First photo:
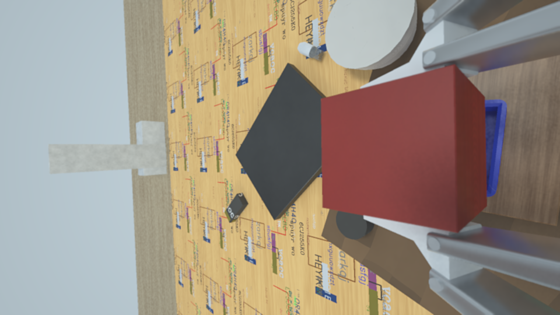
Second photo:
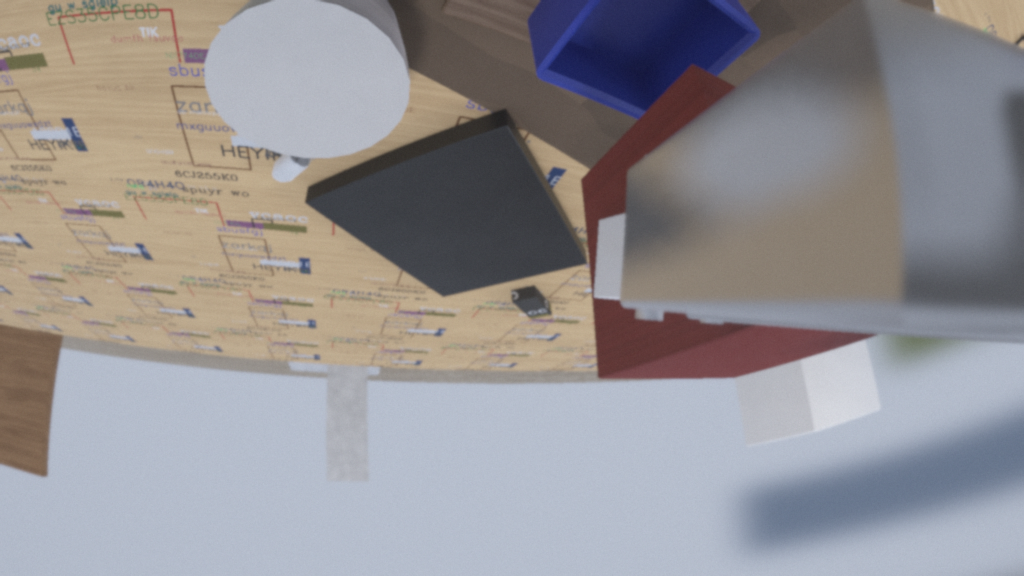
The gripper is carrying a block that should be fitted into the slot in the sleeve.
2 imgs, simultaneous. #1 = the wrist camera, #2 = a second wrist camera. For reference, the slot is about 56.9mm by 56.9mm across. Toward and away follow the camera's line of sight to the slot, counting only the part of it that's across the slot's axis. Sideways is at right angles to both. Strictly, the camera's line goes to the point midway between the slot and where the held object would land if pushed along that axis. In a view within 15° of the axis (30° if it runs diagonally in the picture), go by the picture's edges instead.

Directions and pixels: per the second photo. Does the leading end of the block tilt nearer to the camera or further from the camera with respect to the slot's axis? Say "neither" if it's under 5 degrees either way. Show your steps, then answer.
Leading end at (701, 154)
50 mm back along its center line: (736, 309)
If it were straight, that would be at (749, 305)
The difference has a component of 0.6 px further from the camera
At about 1.0 px/mm, that's 0.6 / 1.0 = 0.6 mm
Its back end leans asin(0.6 / 50) = 1° that way, so its leading end points nearer to the camera
Answer: neither
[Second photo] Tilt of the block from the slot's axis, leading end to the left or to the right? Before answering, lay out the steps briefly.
Leading end at (701, 154)
50 mm back along its center line: (736, 309)
If it were straight, that would be at (749, 305)
The difference has a component of 14.0 px to the left
At about 3.67 px/mm, that's 14.0 / 3.67 = 3.8 mm
Its back end leans asin(3.8 / 50) = 4° that way, so its leading end points to the right
Answer: Right
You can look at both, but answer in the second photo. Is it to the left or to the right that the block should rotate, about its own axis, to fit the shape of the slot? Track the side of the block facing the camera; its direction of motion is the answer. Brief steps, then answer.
Across its leading end, its midline runs from (649, 196) to (764, 102)
Matched to the slot, that would run from (642, 194) to (771, 106)
So it's rolled about 6° to the left
Answer: Right
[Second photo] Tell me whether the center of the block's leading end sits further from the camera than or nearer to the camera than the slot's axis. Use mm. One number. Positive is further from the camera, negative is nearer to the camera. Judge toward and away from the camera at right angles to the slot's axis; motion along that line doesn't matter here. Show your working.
Leading end at (701, 154), slot at (652, 49)
Gap along the axis ≈ 49.8 mm
Pushed straight in, it lands at (659, 53)
Its miss has a component of 6.3 px further from the camera
Scale that way ≈ 1.99 px/mm
Offset = 6.3 / 1.99 = 3.2 mm
Answer: 3.2
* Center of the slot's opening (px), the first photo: (441, 146)
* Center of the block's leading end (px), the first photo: (424, 152)
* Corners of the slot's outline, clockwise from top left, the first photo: (404, 110), (497, 105), (487, 190), (398, 178)
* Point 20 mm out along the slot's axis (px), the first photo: (435, 146)
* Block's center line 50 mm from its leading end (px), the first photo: (388, 151)
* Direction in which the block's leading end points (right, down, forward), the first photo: [0.75, 0.00, 0.66]
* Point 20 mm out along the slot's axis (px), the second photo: (667, 84)
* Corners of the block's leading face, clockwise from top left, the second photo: (691, 62), (817, 135), (704, 212), (580, 178)
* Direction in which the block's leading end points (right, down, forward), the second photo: [-0.02, -0.93, 0.36]
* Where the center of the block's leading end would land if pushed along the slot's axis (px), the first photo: (441, 151)
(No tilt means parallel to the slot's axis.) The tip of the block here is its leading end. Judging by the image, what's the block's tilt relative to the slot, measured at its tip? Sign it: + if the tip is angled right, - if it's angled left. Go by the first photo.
4°
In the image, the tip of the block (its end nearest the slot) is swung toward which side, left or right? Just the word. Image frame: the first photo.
right
